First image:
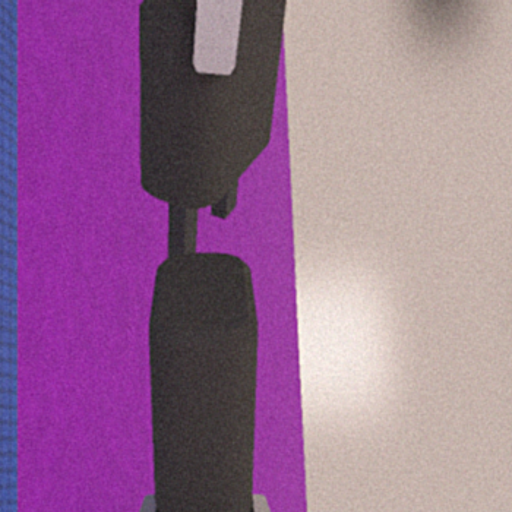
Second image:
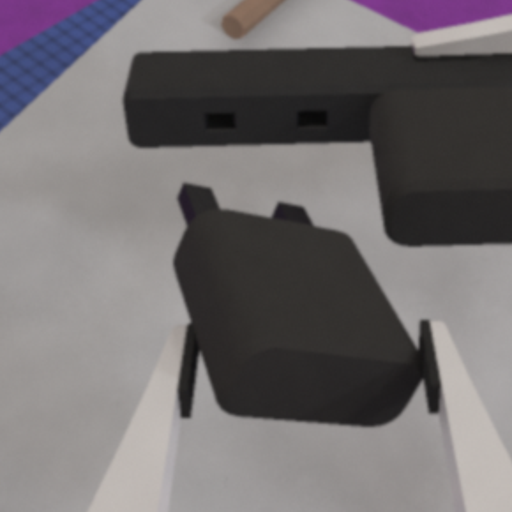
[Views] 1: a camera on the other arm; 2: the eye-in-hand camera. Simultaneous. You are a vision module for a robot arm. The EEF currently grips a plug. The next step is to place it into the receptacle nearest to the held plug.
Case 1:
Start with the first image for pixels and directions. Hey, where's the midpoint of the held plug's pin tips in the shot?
[203, 235]
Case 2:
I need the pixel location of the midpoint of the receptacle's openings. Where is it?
[203, 361]
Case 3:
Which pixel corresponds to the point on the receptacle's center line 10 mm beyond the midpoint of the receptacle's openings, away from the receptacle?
[203, 325]
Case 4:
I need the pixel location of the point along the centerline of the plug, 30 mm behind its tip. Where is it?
[210, 116]
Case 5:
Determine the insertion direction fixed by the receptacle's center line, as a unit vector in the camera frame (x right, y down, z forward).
[0.00, 0.88, 0.47]
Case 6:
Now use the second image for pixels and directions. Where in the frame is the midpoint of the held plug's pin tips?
[241, 201]
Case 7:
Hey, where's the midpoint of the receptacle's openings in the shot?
[266, 120]
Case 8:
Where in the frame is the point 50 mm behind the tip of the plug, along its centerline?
[315, 361]
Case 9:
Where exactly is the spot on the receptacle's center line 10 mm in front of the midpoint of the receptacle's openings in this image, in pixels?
[266, 144]
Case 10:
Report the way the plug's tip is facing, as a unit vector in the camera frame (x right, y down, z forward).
[-0.31, -0.51, 0.80]
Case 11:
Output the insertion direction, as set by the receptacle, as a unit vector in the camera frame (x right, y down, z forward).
[-0.04, -0.58, 0.81]
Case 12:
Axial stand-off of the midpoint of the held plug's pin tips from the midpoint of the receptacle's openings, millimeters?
30.6 mm
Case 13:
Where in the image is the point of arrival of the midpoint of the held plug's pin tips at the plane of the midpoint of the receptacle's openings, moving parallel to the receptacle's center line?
[244, 121]
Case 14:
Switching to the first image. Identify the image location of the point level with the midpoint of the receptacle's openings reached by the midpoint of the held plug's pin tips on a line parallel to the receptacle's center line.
[203, 351]
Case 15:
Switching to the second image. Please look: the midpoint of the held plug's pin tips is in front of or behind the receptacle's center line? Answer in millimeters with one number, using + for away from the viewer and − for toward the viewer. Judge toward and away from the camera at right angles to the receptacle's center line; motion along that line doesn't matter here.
0.4
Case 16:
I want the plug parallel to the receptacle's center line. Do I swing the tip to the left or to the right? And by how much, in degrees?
right, 16 deg
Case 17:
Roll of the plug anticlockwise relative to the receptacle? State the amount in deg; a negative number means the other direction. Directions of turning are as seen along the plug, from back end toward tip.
-26
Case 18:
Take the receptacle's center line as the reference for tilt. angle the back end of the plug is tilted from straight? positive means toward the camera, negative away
+4°
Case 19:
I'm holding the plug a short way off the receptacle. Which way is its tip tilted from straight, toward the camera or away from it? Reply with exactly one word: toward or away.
away
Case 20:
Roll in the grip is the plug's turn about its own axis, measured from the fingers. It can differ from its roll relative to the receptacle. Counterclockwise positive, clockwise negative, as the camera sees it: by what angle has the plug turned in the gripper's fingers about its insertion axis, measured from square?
-25°
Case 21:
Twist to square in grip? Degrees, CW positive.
-25°
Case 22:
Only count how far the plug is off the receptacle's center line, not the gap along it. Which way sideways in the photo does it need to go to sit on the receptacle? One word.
right
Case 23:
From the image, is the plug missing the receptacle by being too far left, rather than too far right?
Yes
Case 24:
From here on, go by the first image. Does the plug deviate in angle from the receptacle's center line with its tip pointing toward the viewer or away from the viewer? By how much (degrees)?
away, 16 deg
